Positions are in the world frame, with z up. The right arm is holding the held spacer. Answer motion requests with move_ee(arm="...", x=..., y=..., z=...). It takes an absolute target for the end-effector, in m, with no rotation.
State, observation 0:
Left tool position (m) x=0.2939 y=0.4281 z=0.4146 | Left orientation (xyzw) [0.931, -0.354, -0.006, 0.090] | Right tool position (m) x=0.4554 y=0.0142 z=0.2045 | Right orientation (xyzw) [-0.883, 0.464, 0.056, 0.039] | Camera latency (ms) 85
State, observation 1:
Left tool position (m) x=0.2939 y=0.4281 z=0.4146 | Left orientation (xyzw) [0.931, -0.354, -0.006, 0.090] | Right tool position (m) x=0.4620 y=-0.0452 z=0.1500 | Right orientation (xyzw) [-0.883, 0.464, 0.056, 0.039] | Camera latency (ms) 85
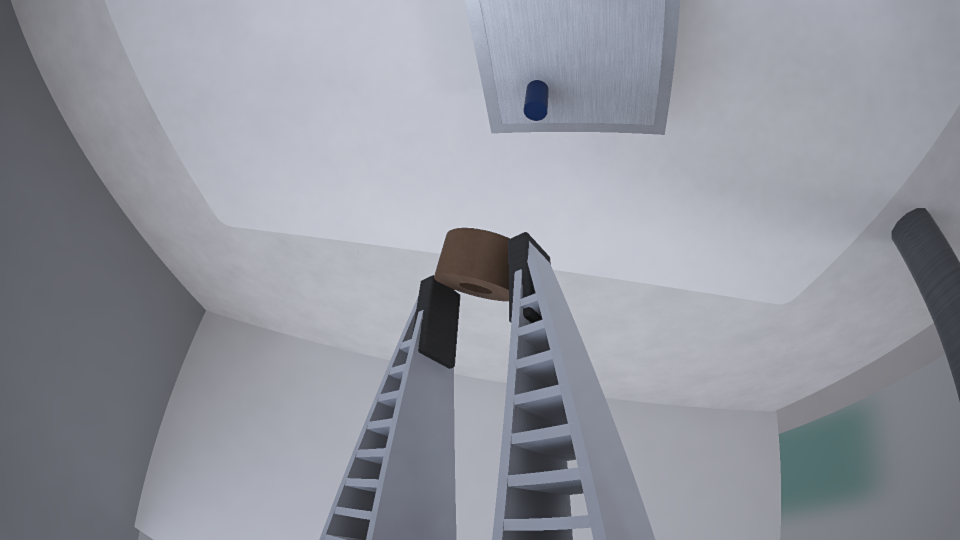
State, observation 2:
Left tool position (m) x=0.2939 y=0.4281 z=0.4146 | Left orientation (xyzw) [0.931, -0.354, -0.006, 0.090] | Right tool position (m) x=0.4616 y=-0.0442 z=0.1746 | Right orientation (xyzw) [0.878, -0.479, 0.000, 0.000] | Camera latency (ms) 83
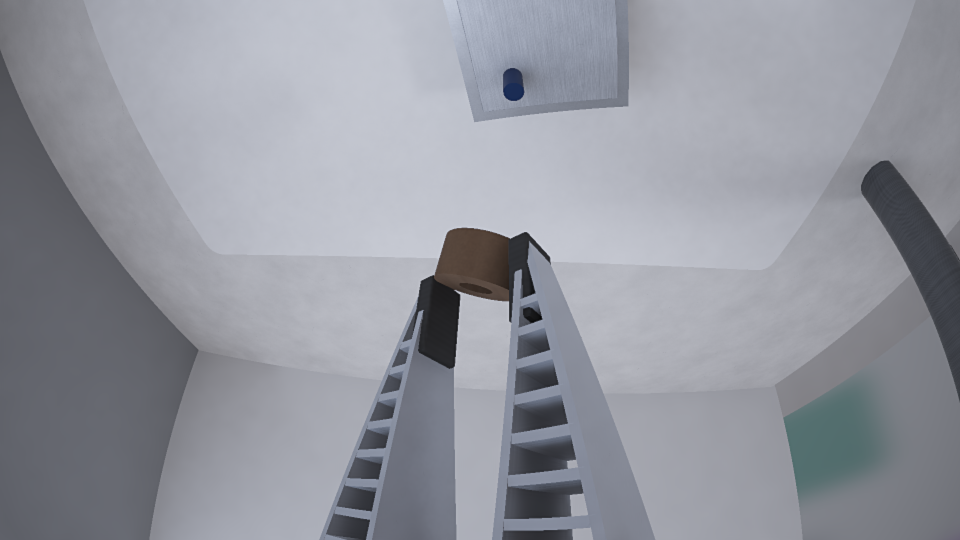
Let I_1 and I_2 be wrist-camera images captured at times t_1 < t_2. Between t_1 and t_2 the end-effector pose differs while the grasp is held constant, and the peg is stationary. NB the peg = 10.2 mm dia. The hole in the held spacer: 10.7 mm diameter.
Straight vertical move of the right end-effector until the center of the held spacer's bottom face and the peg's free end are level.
move_ee(arm="right", x=0.4616, y=-0.0442, z=0.0809)
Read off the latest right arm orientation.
[0.878, -0.479, 0.000, 0.000]
